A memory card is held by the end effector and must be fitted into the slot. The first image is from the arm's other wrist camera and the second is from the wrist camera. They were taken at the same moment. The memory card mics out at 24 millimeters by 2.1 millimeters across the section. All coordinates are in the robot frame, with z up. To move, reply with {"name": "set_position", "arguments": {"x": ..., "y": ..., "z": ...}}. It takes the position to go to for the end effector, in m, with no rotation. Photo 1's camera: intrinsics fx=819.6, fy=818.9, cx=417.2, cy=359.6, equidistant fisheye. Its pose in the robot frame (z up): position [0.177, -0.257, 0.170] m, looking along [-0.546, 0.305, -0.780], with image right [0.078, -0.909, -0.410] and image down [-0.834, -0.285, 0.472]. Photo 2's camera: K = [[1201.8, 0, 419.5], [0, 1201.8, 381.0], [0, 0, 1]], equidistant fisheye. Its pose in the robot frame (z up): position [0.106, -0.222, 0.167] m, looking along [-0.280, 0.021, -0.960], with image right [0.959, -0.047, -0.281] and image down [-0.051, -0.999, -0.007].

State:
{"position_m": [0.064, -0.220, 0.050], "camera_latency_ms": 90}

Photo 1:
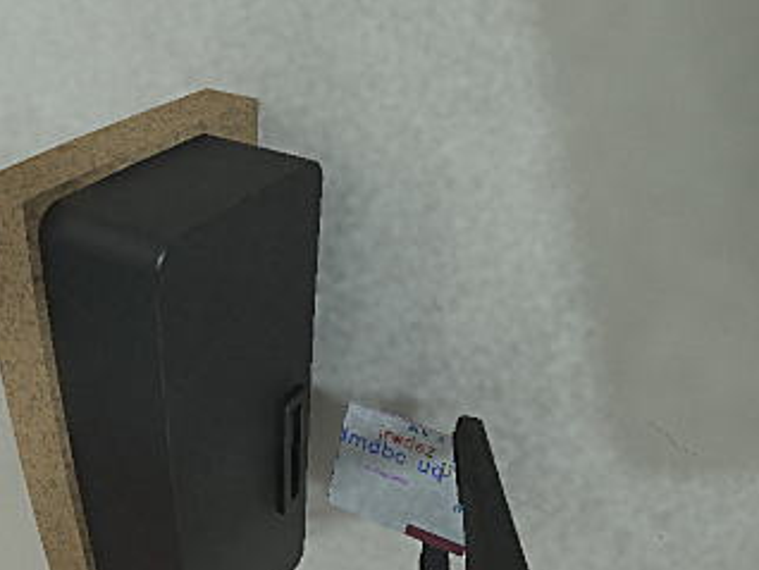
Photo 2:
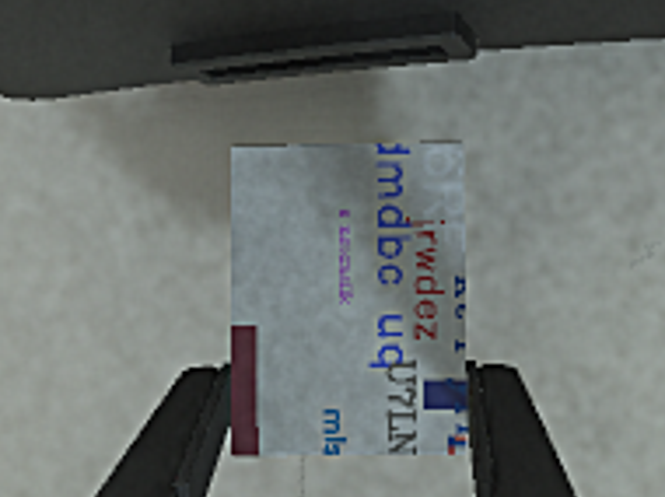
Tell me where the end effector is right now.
[0.064, -0.220, 0.050]
